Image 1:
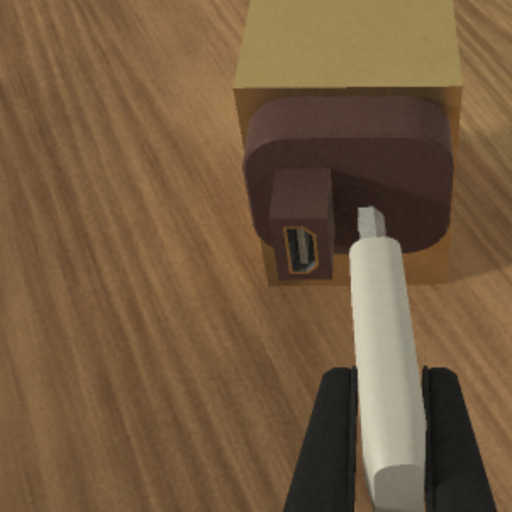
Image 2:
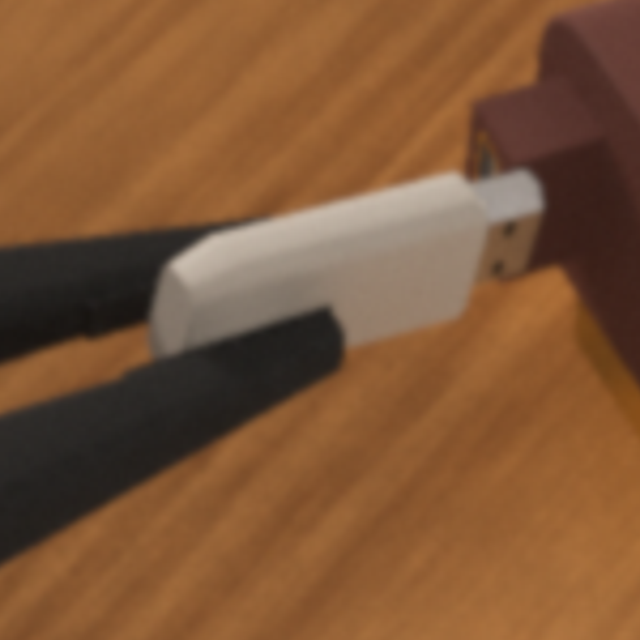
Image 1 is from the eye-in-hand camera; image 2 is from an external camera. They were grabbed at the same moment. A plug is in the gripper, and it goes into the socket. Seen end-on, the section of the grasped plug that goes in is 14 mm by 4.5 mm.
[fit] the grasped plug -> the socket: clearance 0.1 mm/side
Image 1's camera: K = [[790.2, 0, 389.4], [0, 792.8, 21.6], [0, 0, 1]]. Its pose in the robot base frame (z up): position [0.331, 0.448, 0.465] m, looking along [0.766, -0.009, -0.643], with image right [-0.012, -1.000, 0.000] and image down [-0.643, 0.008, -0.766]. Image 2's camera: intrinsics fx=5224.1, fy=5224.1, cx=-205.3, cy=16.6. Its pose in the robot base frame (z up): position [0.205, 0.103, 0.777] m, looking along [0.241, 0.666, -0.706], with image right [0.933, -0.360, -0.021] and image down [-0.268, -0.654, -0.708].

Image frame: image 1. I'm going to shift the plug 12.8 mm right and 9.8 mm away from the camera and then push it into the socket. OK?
No. That move goes the wrong way. Tilt the plug's back end 4° left and 10° away from the camera, pivoting on its leading end. Move the plug 12.8 mm left and 9.8 mm away from the camera. Then guide it straight in.
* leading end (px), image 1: (371, 234)
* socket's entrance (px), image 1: (301, 250)
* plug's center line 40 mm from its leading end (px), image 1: (394, 446)
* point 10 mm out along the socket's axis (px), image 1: (297, 298)
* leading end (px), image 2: (524, 227)
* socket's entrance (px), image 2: (486, 193)
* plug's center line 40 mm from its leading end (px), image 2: (220, 308)
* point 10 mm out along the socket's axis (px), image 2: (408, 217)
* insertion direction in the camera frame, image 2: [0.93, -0.27, 0.24]
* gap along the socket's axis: 2.7 mm
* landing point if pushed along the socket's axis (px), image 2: (545, 220)
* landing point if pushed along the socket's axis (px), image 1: (371, 222)
